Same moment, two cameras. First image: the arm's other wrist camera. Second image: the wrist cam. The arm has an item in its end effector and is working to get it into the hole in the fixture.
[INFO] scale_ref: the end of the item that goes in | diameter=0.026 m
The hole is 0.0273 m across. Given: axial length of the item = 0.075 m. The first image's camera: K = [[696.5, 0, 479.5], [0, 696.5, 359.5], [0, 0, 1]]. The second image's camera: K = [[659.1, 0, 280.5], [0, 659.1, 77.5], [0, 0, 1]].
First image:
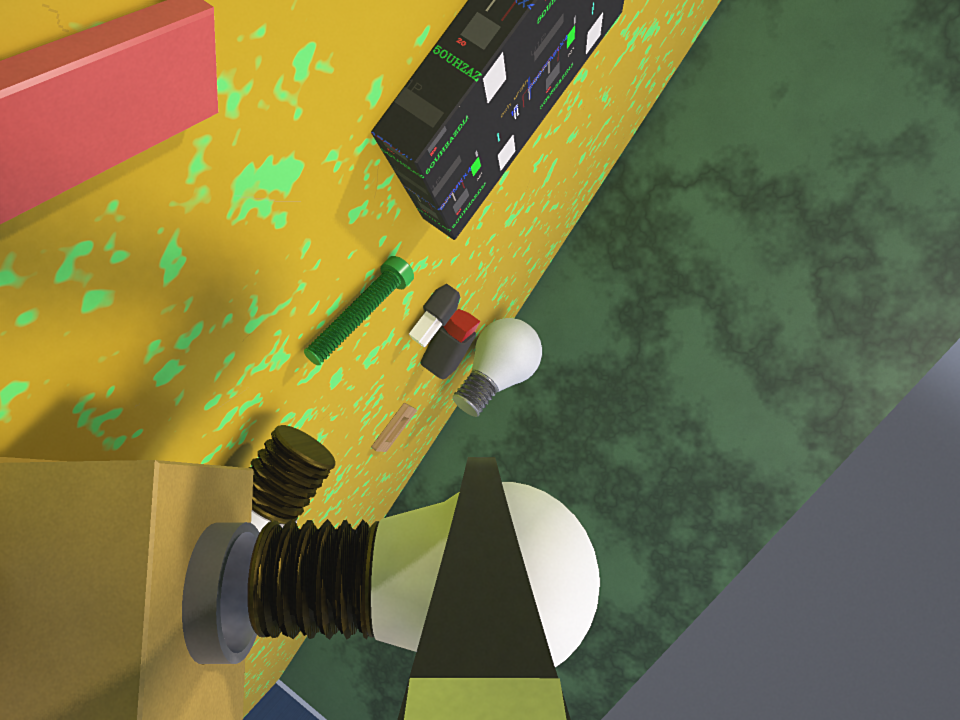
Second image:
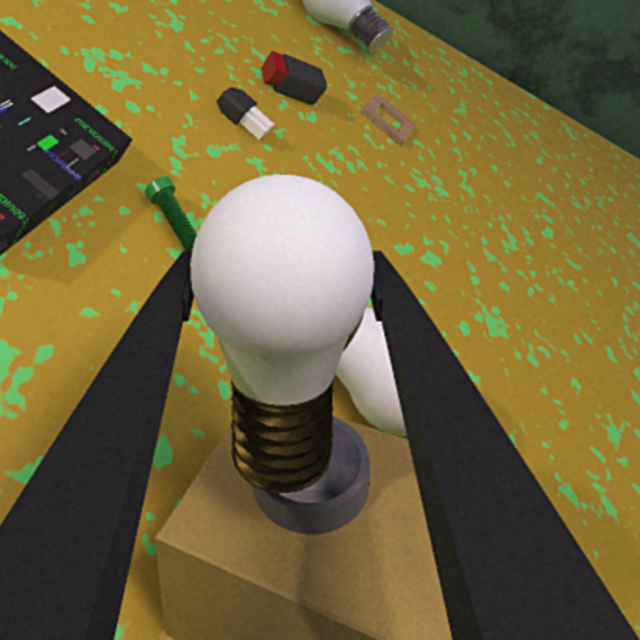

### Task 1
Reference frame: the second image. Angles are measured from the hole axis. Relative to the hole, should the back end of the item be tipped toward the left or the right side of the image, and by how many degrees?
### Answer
Toward the left side, 2 degrees

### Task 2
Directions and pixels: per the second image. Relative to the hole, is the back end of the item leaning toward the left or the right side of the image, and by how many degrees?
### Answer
Toward the right side, 2 degrees

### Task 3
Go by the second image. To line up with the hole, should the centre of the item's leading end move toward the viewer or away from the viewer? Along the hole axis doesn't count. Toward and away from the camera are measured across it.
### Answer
away

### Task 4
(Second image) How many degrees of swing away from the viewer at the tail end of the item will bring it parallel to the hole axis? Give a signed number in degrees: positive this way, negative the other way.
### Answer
-1

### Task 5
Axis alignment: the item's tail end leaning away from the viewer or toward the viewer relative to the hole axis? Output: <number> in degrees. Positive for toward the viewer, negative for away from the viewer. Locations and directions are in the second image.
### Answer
-1

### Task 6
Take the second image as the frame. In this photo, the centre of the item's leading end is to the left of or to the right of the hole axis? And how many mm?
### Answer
7 mm left

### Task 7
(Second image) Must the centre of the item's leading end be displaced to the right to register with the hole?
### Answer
yes
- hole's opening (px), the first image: [243, 590]
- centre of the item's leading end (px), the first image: [264, 577]
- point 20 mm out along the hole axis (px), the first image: [327, 589]
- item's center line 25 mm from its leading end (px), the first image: [375, 577]
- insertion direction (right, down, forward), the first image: [-1.00, 0.02, 0.03]
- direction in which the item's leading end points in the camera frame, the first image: [-1.00, 0.00, 0.00]
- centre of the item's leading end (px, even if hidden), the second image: [282, 453]
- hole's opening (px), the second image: [310, 457]
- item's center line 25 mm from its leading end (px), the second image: [282, 370]
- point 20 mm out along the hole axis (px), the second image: [308, 395]
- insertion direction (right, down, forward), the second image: [0.03, 0.96, 0.27]
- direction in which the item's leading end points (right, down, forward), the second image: [0.00, 0.97, 0.25]
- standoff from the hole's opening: 8 mm
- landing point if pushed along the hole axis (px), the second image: [283, 478]
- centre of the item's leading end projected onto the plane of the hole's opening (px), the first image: [230, 578]

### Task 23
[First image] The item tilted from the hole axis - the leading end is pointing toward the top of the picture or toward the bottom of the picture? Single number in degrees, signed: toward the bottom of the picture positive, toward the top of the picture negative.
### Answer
-1
